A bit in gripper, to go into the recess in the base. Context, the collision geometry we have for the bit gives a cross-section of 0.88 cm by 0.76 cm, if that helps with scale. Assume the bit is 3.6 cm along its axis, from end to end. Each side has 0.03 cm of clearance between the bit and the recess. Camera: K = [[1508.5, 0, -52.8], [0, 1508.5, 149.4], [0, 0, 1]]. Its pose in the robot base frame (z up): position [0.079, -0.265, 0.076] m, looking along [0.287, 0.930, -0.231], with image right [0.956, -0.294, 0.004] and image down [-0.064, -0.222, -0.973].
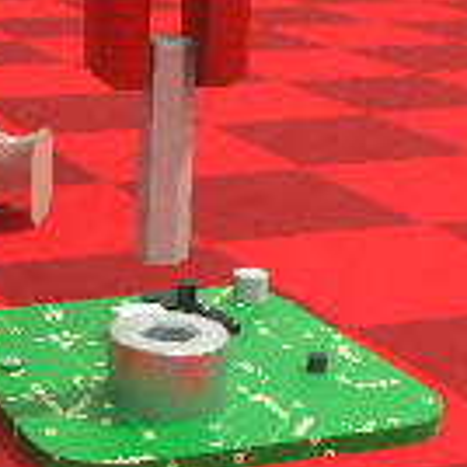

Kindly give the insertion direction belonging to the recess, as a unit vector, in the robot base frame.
[0.00, 0.00, -1.00]

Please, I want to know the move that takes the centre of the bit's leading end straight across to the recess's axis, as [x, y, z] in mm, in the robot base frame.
[0.0, -3.7, 0.0]

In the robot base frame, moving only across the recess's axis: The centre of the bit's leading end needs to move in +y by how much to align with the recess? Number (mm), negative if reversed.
-3.7

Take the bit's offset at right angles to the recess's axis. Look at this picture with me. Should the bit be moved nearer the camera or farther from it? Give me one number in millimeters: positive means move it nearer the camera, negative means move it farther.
+3.3 mm

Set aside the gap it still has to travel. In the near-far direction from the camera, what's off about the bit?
It's too far from the camera.

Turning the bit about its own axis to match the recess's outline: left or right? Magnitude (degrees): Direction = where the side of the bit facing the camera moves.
Can't tell exactly from this view: probably between 15.0° left and 16.0° right. I'd look again from closer, or from another side.

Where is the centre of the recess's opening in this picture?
[167, 330]

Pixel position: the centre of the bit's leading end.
[160, 258]

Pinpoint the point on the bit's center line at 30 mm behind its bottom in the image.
[167, 76]

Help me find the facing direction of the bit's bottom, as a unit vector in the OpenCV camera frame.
[0.00, 0.97, 0.23]

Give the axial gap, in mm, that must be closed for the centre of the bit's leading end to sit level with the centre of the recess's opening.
11.0 mm

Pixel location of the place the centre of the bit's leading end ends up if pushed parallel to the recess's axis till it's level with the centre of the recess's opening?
[158, 323]

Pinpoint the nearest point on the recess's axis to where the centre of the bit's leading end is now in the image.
[170, 265]
